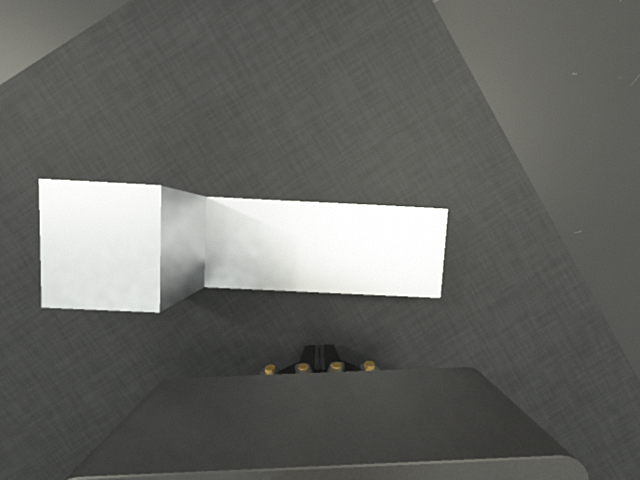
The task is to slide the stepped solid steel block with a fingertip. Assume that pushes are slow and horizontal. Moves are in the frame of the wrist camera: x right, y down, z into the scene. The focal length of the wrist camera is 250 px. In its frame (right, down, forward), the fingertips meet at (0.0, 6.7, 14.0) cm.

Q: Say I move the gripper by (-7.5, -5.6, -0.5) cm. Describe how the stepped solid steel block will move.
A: It slides, and turns clockwise by about 15° (seen from above).
